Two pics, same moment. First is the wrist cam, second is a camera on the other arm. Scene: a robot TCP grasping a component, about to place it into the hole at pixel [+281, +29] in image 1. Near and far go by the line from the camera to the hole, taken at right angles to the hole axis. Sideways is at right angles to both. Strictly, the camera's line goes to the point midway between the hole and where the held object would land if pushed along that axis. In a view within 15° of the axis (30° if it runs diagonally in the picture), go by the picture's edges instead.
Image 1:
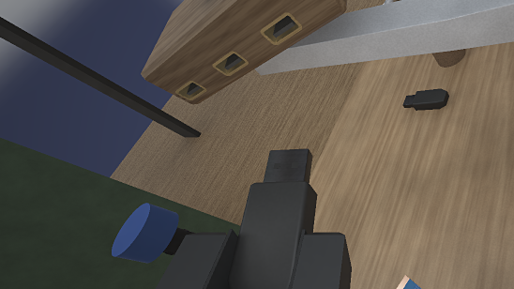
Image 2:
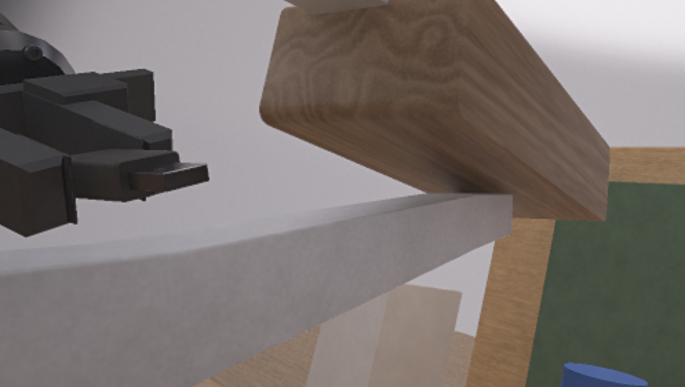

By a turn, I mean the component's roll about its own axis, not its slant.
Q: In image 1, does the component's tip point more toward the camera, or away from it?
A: away
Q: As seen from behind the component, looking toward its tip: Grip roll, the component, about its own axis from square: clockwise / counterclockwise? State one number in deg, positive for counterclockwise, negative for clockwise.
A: 4
